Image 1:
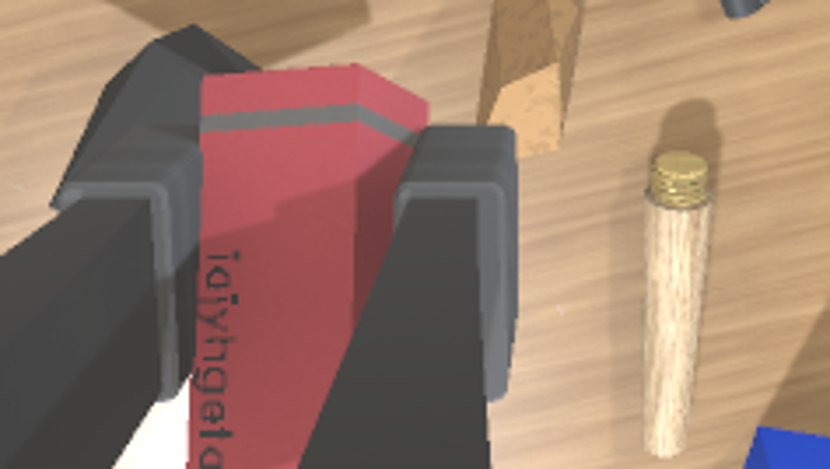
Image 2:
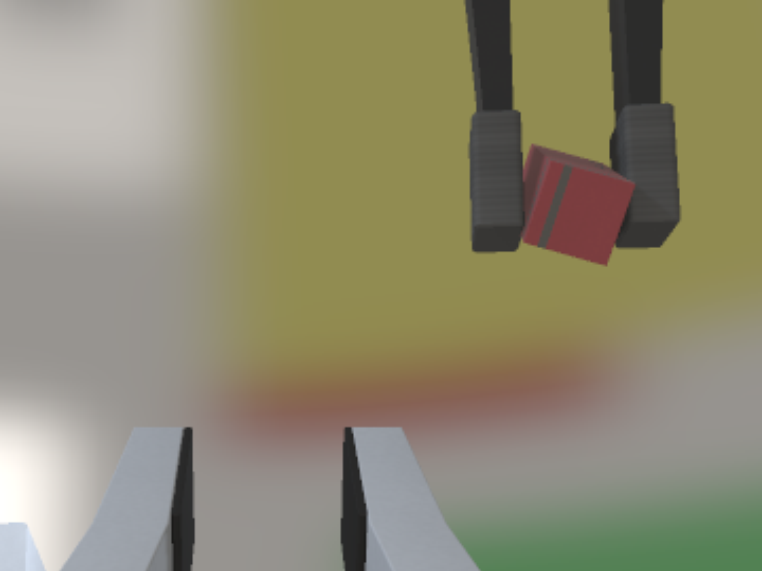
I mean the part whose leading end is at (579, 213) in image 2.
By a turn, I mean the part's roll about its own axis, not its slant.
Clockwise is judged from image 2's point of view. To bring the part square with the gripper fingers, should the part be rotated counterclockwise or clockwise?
counterclockwise
